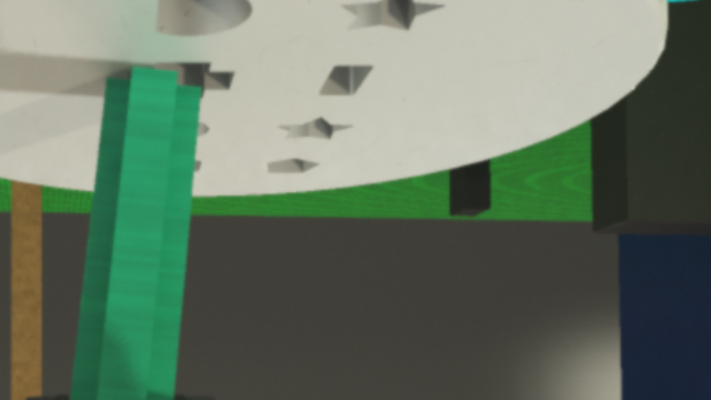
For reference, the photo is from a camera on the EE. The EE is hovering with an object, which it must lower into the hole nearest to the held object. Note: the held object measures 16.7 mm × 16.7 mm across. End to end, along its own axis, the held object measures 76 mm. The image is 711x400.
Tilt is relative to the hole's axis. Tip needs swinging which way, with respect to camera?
Toward the camera.

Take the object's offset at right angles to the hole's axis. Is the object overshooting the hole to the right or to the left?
left

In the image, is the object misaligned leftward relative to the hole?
Yes

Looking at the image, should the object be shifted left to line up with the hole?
No

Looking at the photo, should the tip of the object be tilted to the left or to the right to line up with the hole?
To the left.
